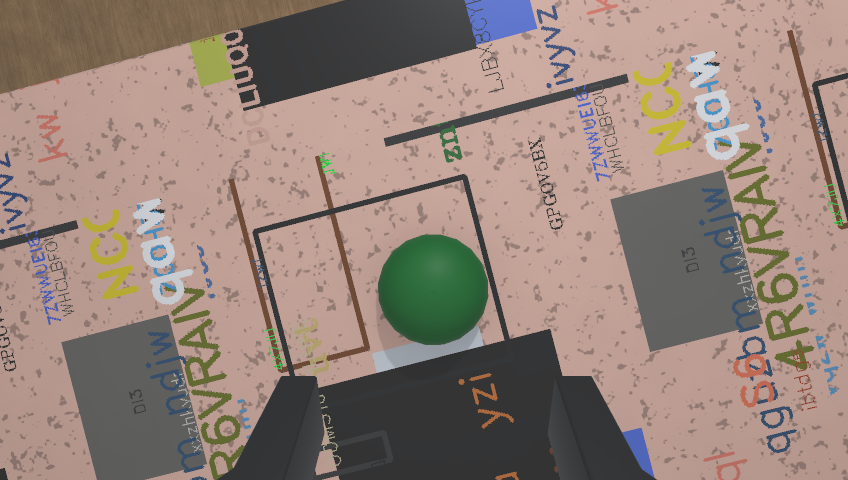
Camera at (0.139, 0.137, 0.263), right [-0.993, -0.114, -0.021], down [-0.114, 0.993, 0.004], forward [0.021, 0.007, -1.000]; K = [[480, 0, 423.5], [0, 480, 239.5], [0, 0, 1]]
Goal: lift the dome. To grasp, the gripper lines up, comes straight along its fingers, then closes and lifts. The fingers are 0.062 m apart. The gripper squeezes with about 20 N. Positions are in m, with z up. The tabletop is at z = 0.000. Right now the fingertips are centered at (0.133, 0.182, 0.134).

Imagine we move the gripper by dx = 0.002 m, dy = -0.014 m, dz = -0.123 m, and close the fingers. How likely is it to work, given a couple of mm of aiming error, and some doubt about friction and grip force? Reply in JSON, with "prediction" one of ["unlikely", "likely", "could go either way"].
{"prediction": "could go either way"}

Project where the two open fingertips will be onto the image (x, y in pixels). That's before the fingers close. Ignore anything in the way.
(375, 297) and (493, 297)

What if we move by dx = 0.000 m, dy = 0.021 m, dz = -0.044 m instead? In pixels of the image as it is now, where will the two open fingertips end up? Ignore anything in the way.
(343, 420) and (514, 420)

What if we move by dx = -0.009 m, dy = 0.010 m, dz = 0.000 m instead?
(349, 447) and (580, 448)
